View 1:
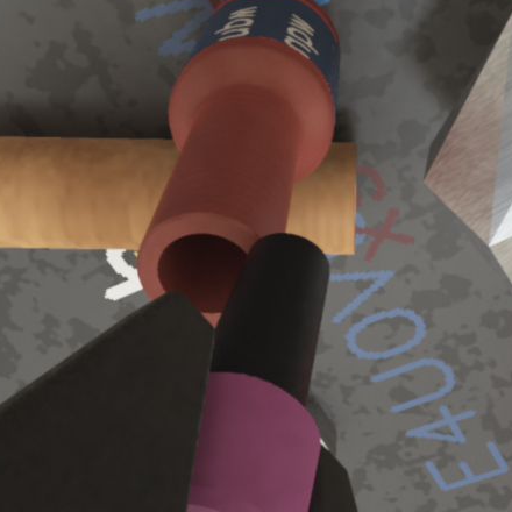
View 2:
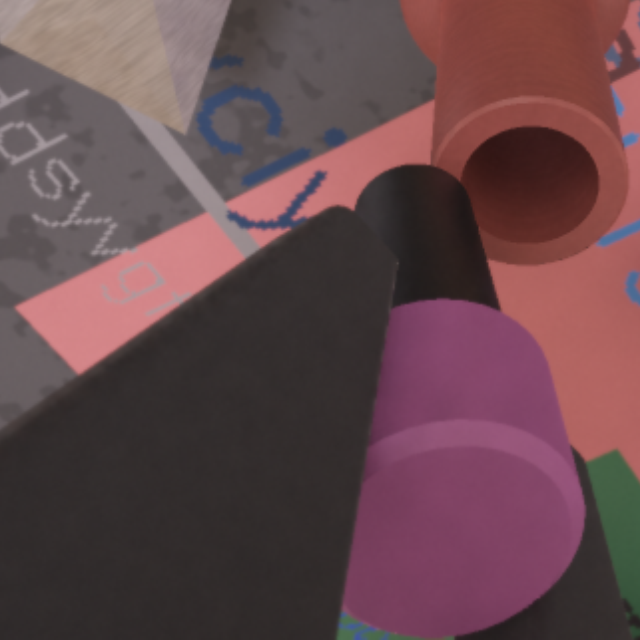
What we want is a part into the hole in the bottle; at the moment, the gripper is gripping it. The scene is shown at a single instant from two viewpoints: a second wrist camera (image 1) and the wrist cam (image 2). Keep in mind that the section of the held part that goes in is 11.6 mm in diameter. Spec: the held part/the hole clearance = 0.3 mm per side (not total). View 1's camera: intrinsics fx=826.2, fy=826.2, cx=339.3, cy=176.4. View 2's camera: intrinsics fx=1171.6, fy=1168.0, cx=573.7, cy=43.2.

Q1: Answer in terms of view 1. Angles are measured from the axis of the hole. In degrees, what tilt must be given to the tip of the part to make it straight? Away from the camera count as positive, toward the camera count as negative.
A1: +5°
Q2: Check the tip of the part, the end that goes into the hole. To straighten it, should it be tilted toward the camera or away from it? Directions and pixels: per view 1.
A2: Away from it
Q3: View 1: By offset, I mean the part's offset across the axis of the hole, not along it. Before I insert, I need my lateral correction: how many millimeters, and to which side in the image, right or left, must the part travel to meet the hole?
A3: 9.5 mm, left
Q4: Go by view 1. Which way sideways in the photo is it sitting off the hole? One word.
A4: right
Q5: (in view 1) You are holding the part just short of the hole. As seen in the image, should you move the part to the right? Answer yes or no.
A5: No
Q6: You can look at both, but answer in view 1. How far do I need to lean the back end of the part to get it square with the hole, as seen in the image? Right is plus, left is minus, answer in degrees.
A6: 5°
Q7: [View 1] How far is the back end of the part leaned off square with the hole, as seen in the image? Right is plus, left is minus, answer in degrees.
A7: -5°
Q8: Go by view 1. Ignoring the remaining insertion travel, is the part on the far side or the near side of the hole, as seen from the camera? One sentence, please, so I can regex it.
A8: It is on the near side.
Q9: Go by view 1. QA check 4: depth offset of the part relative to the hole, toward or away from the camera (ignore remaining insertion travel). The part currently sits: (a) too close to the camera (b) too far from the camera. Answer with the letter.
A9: a
